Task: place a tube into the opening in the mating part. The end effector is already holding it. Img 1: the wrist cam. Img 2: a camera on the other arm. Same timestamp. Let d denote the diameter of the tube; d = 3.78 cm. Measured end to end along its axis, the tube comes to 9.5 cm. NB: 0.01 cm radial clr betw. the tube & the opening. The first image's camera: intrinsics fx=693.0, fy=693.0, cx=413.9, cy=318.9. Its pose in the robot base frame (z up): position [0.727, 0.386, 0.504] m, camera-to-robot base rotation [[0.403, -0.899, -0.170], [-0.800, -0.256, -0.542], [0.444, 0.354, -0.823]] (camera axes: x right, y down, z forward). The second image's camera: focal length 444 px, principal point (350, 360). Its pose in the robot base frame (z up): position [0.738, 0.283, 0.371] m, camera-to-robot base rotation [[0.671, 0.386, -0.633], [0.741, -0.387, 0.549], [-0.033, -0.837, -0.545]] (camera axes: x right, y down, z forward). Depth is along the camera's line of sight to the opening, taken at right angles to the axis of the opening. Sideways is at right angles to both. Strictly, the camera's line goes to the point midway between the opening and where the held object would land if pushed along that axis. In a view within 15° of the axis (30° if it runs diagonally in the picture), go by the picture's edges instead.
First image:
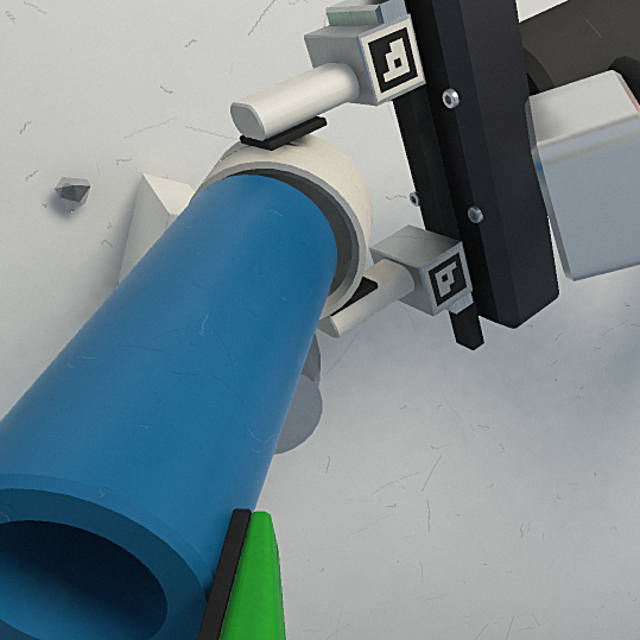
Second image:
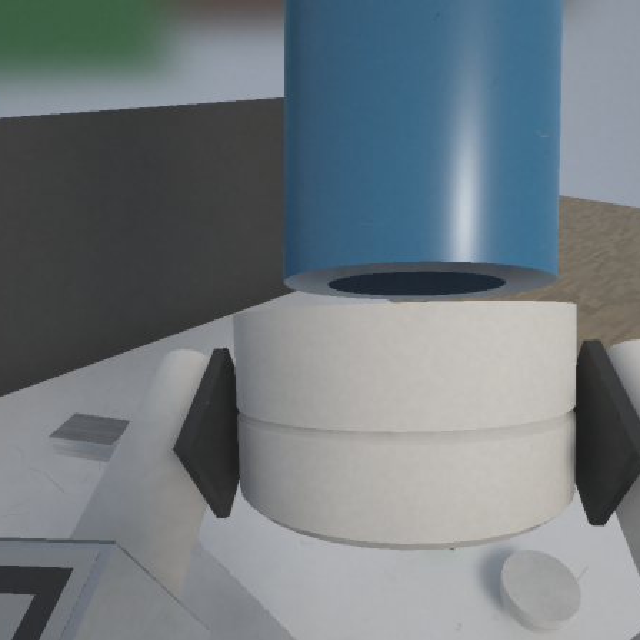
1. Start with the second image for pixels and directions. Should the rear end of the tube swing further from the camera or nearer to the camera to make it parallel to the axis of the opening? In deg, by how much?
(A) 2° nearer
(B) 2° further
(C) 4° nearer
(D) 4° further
A

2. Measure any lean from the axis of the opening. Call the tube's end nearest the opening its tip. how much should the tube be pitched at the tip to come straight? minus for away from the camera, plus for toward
-2°

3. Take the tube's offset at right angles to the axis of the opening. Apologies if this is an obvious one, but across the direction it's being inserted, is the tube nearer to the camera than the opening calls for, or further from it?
further
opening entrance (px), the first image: (274, 249)
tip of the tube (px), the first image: (259, 249)
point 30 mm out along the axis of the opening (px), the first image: (246, 316)
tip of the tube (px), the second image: (414, 286)
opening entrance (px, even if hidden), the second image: (397, 312)
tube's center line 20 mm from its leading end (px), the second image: (416, 146)
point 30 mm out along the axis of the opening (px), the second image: (393, 93)
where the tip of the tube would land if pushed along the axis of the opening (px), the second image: (414, 312)
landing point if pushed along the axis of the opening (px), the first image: (262, 242)
